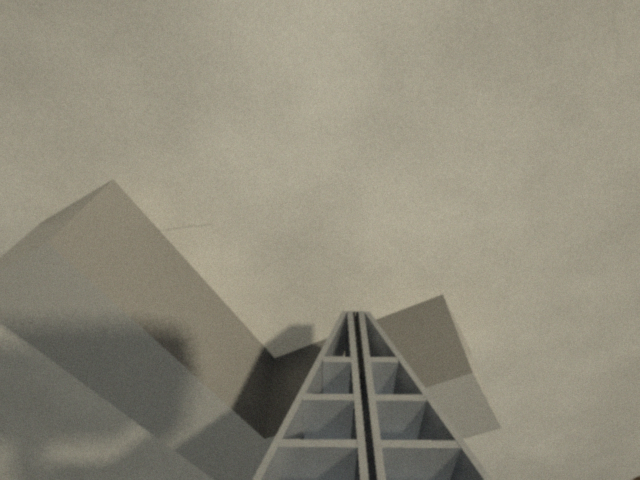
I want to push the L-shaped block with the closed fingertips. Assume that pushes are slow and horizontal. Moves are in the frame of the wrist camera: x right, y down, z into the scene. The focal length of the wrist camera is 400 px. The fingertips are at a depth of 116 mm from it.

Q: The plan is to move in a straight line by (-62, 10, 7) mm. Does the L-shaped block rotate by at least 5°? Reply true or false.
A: true

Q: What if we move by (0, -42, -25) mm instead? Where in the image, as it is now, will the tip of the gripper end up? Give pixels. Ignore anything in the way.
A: (363, 173)

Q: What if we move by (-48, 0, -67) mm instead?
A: (7, 456)

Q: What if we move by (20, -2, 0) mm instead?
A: (424, 324)
